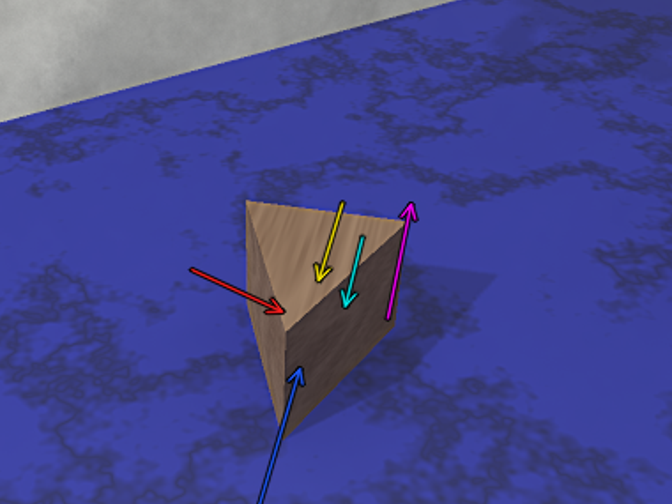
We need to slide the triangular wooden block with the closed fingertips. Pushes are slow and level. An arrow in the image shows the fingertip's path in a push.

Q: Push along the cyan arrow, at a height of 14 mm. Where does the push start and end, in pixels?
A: From [362, 237] to [345, 305]

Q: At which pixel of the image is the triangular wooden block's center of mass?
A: [311, 302]

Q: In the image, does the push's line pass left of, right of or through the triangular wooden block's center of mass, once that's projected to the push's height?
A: Right of it

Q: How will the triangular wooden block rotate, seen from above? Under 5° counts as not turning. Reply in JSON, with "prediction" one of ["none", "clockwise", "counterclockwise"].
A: {"prediction": "clockwise"}
